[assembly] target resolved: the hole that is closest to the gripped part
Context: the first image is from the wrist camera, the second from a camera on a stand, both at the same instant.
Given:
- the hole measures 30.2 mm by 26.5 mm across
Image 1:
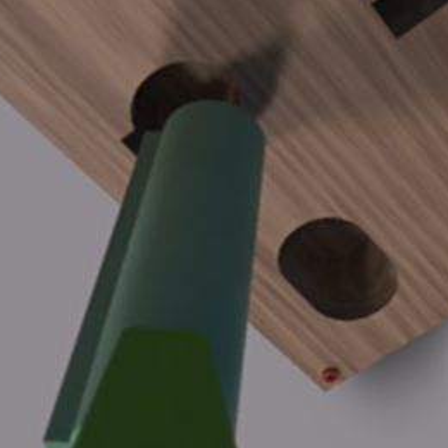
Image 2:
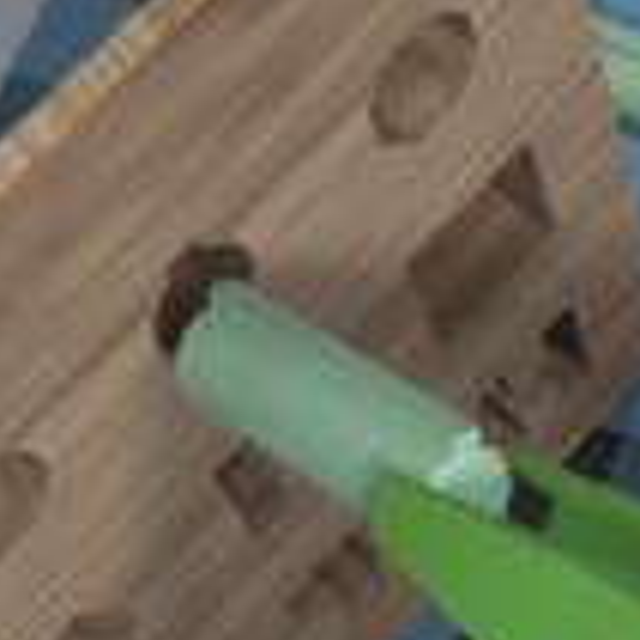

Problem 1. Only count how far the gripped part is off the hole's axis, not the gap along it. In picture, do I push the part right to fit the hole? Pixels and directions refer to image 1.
No

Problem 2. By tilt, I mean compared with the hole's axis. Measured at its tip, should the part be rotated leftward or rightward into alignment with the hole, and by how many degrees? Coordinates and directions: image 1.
Leftward, 12°

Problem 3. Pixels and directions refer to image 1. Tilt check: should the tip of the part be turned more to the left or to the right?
left

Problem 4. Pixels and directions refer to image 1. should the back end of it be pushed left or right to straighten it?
right

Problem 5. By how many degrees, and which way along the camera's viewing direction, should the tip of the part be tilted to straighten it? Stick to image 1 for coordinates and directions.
7° away from the camera

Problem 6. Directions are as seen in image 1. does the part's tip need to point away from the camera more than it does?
yes

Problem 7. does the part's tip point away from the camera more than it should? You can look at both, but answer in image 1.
no

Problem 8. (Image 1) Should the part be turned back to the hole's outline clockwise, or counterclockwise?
counterclockwise

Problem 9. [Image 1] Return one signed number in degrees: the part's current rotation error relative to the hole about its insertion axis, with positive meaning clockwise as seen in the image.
33

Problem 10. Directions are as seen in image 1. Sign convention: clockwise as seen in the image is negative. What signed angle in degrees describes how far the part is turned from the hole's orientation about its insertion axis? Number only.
-33

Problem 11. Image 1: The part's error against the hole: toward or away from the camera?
Away

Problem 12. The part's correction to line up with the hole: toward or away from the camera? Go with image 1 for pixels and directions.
Toward
